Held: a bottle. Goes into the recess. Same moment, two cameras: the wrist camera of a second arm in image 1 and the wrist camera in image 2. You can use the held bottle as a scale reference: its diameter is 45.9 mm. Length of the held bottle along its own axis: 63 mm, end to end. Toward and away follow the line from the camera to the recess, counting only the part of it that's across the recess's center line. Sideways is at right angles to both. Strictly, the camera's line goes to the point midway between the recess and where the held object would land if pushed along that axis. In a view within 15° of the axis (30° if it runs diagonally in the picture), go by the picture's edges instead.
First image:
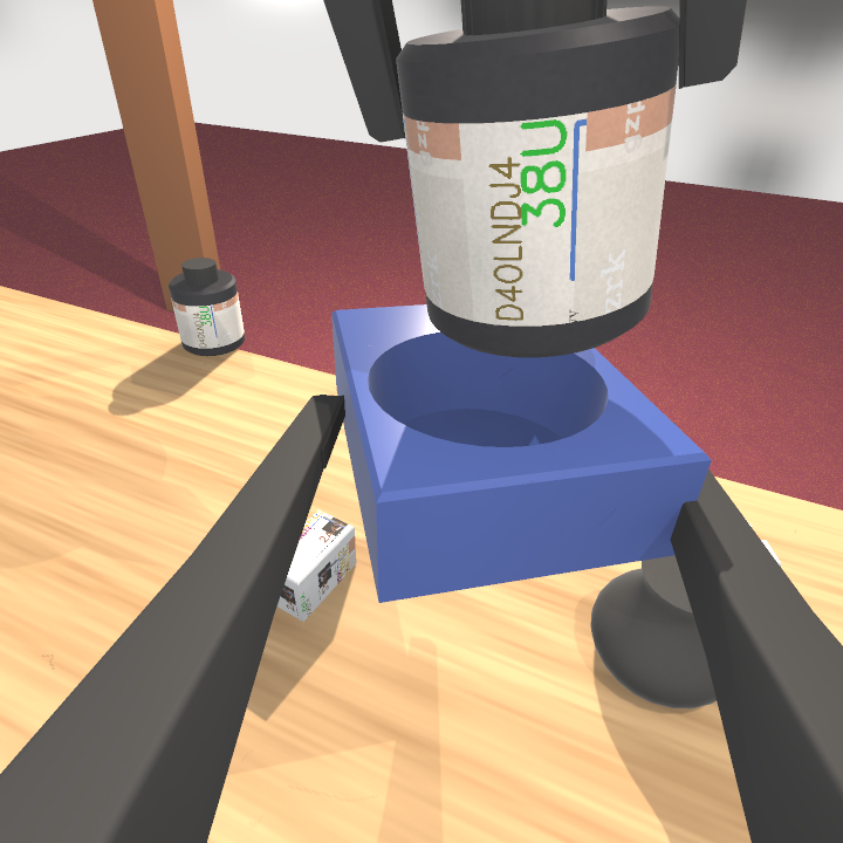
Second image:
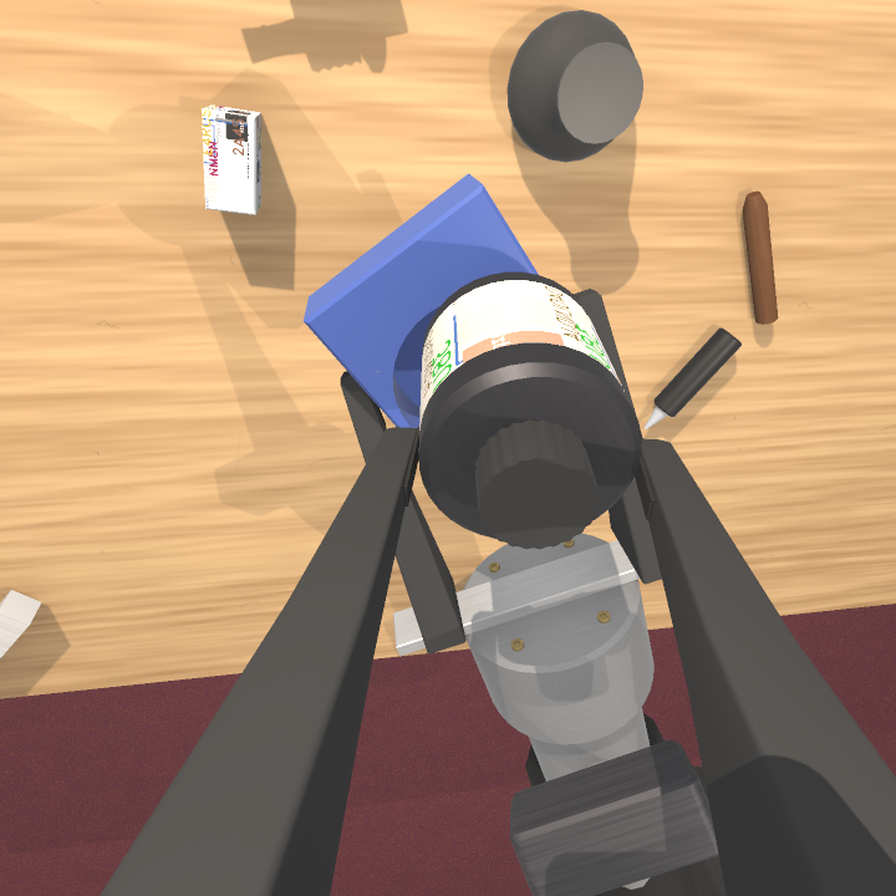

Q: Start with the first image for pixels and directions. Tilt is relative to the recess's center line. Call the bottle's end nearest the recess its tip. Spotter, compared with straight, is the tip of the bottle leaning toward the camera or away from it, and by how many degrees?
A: Away from the camera, 4°

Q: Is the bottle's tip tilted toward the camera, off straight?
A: No.

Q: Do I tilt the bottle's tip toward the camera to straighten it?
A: Yes.

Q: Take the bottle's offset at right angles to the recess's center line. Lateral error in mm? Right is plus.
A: 8.5 mm

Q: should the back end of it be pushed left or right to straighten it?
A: right

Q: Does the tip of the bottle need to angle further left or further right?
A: Further left

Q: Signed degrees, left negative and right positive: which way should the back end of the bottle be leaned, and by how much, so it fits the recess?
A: +7°

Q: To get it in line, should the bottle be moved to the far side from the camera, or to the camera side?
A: To the camera side, 11.3 mm.

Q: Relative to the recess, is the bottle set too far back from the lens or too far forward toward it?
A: Too far back from the lens, 11.3 mm.

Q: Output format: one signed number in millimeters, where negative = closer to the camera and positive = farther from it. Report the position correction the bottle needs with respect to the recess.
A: -11.3
